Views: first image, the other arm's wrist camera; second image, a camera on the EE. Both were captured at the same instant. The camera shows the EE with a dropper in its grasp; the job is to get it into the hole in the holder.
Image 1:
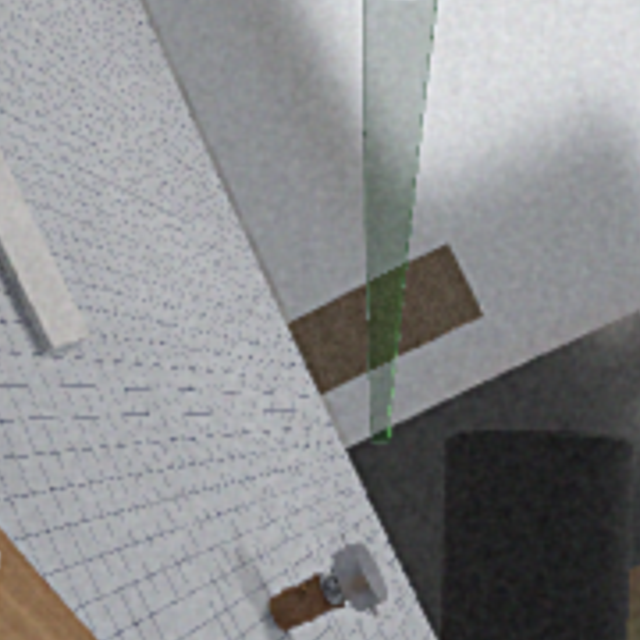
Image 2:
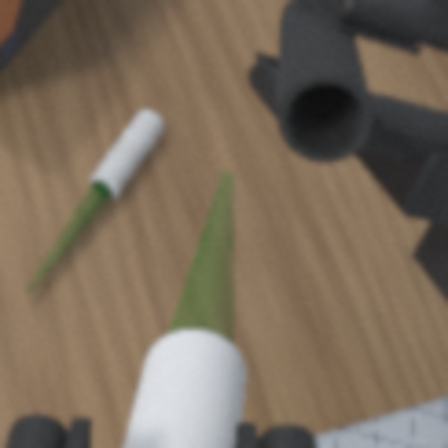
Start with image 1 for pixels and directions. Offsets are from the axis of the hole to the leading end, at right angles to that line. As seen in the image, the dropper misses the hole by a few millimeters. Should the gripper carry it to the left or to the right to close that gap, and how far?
To the right, 13.5 mm

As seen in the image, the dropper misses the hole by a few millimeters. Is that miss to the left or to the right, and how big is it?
To the left, 13.5 mm

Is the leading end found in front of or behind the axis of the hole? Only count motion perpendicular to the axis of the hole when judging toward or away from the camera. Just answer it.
Behind

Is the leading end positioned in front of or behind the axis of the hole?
Behind

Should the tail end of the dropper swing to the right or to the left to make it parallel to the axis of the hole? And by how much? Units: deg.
0 degrees

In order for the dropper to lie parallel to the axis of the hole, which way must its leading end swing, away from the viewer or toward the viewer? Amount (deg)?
0 degrees
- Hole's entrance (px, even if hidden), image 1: (539, 438)
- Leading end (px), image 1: (379, 443)
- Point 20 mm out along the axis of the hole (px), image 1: (542, 199)
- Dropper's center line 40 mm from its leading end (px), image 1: (396, 53)
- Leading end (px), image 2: (227, 175)
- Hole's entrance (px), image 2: (325, 119)
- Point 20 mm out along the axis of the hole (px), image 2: (330, 173)
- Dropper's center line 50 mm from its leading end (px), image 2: (196, 365)
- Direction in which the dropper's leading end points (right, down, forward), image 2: [0.20, -0.44, 0.88]
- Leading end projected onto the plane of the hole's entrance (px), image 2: (227, 174)
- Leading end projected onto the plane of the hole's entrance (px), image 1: (379, 445)

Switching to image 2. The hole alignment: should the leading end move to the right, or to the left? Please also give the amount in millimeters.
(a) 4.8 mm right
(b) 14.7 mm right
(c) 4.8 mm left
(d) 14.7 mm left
b

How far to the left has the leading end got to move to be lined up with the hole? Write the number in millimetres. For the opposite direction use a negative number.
-14.7
